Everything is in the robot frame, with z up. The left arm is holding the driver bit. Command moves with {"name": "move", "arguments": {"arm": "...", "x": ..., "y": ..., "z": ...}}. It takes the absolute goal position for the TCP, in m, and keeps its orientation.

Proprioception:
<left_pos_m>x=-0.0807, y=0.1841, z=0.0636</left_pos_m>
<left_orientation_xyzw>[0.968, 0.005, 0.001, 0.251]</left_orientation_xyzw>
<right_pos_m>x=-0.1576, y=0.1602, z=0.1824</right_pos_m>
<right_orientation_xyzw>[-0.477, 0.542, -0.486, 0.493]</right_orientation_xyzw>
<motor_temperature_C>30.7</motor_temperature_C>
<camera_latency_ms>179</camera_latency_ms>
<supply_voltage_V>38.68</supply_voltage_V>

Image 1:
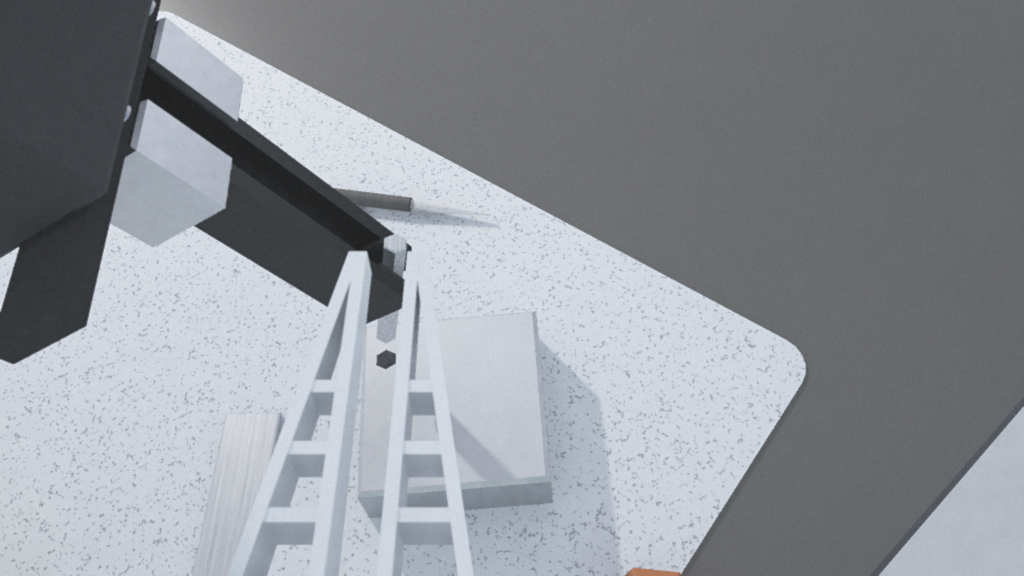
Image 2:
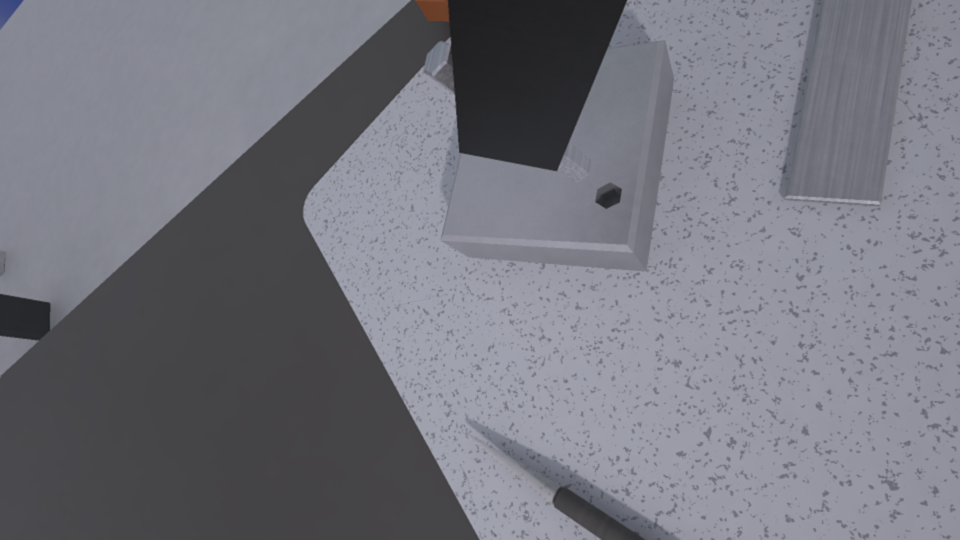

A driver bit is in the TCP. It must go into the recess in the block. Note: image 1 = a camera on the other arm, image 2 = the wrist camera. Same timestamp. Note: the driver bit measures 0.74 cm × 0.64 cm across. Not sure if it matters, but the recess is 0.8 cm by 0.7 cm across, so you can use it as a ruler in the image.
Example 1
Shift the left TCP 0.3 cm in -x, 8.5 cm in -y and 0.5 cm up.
{"name": "move", "arguments": {"arm": "left", "x": -0.0837, "y": 0.0991, "z": 0.0686}}
